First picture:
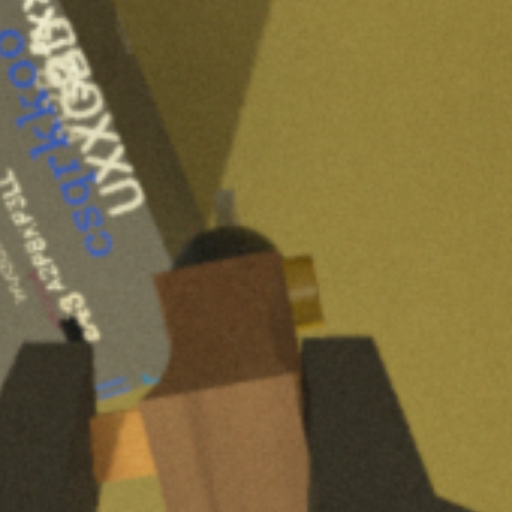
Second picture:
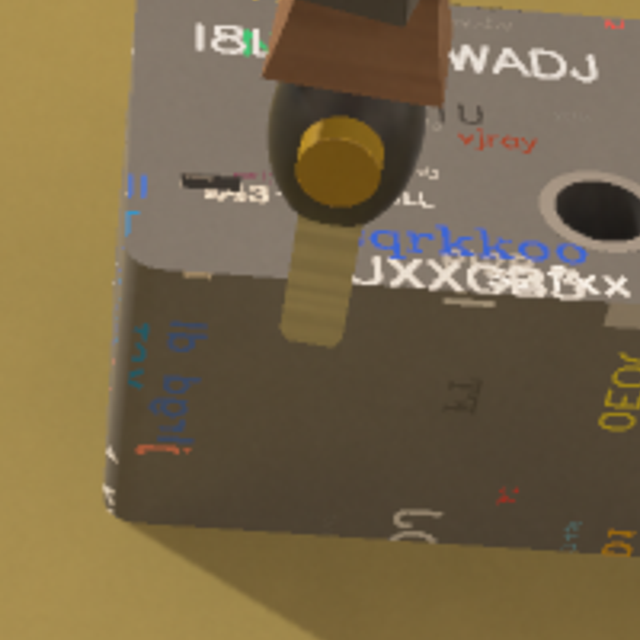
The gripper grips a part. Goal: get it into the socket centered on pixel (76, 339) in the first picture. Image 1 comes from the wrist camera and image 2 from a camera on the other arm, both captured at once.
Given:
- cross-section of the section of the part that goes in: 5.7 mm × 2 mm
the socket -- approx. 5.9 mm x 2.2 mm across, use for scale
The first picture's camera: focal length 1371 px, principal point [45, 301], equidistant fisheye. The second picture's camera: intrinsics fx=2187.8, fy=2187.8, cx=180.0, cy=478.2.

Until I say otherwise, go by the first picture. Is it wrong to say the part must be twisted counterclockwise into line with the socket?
No
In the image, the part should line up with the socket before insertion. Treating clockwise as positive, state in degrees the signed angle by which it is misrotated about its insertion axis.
+8°
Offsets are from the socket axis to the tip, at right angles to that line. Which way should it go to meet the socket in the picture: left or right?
Left
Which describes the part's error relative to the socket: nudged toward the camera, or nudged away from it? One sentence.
It's nudged toward the camera.
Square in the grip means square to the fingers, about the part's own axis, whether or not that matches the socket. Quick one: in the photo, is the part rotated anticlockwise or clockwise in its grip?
It's rotated anticlockwise in its grip.
